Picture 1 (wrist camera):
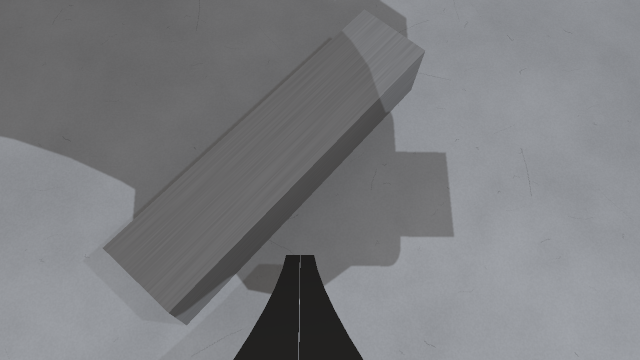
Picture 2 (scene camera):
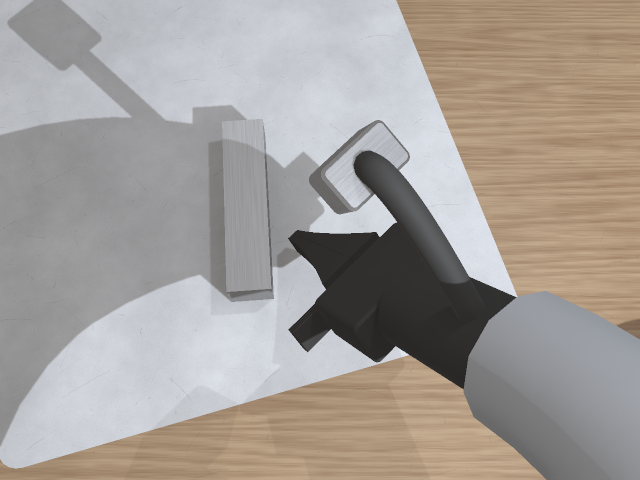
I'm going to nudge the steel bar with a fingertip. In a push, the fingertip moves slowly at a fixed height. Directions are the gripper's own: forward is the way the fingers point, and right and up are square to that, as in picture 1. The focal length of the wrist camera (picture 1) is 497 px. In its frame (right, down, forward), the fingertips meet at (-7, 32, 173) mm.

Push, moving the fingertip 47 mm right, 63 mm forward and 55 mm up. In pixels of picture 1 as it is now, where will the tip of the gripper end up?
(414, 76)

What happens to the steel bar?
It slides along with almost no turn.
